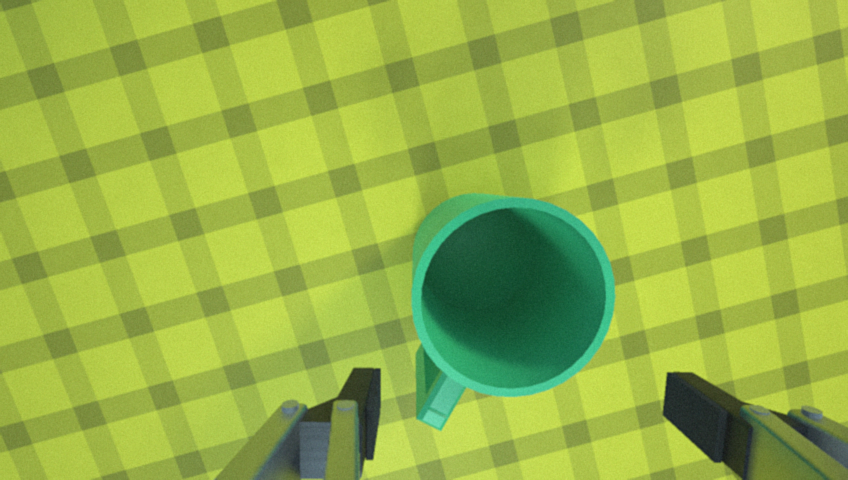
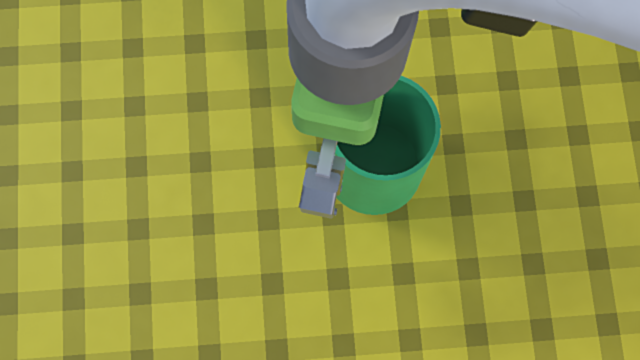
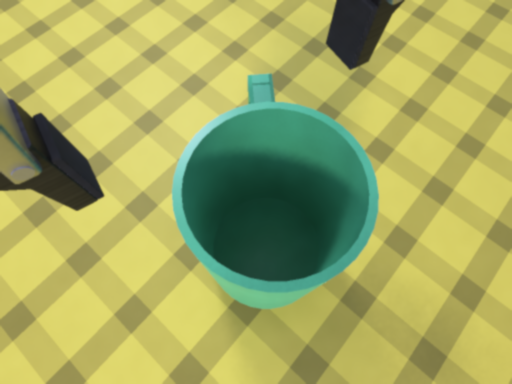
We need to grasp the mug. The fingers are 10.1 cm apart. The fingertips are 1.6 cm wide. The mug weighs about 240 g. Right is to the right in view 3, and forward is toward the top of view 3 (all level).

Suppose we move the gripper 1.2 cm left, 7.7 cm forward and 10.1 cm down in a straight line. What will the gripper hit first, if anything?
Nothing
